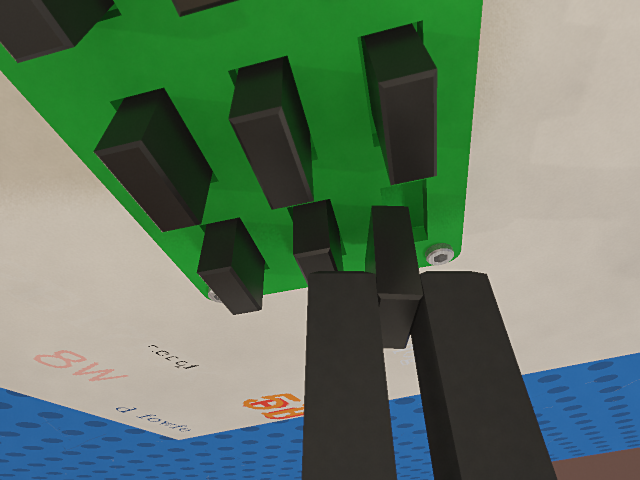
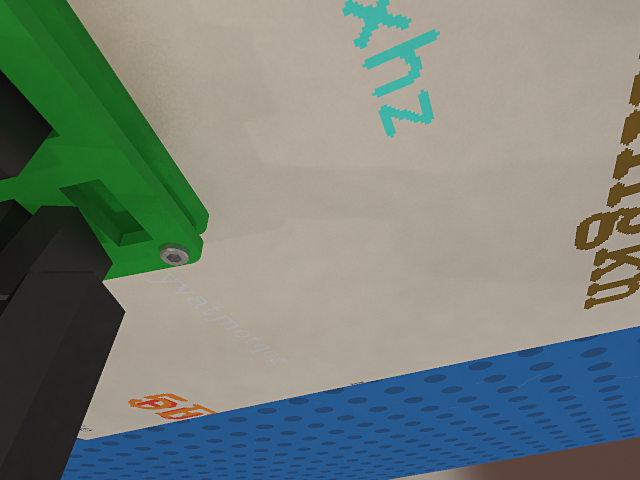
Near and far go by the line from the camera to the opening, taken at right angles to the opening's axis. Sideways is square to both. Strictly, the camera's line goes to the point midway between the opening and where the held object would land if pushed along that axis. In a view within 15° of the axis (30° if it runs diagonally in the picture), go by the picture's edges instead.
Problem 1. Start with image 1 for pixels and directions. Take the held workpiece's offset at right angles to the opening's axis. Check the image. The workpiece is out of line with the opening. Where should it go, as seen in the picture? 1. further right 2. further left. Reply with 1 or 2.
1
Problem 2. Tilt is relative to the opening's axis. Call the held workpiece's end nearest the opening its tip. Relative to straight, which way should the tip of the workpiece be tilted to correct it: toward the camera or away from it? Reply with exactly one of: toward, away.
toward
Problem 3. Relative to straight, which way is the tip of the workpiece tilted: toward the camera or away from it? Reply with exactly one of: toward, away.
away
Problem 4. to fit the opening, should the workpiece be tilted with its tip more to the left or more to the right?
left
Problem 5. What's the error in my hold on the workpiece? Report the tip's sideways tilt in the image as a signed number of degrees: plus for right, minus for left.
5°
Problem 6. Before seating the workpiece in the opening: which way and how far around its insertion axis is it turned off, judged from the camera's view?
clockwise 13°
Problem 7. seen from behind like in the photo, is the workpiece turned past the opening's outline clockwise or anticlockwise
clockwise
